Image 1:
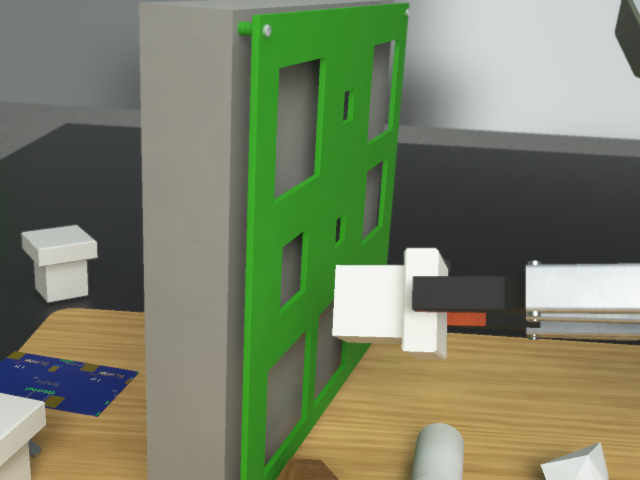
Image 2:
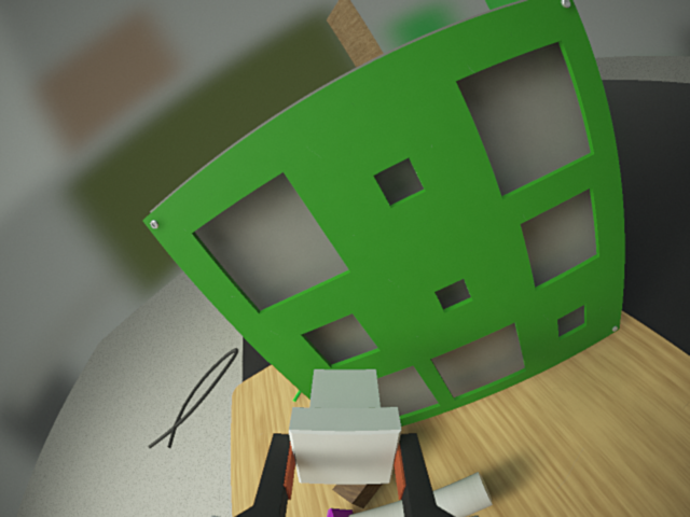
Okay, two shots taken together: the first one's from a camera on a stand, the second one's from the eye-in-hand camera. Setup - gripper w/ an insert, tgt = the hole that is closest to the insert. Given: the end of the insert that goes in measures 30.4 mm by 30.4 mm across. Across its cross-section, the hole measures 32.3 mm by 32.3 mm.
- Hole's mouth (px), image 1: (294, 270)
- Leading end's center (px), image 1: (342, 305)
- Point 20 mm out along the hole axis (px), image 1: (336, 277)
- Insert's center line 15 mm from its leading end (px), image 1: (375, 305)
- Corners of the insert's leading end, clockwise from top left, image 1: (335, 265), (350, 277), (347, 342), (332, 335)
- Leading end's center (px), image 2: (344, 391)
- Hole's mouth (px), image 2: (341, 343)
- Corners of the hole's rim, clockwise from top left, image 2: (300, 334), (352, 313), (380, 350), (331, 368)
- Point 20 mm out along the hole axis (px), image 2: (339, 371)
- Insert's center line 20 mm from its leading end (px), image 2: (344, 420)
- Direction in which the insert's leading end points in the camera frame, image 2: [0.00, -0.36, 0.93]
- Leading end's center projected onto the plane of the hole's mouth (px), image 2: (345, 356)
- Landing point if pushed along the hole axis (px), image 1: (291, 295)

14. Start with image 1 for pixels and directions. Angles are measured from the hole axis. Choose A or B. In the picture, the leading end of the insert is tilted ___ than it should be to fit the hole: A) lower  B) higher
A

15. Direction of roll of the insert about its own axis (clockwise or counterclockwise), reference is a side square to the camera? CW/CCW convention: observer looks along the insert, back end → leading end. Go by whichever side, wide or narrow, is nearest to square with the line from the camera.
Clockwise

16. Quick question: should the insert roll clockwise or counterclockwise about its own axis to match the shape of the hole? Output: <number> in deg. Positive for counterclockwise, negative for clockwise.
+29.8

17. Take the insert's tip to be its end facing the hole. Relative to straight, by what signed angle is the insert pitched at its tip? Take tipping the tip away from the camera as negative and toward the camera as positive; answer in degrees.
+2.3°

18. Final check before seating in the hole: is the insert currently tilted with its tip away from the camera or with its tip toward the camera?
It is tilted with its tip 2.3° toward the camera.
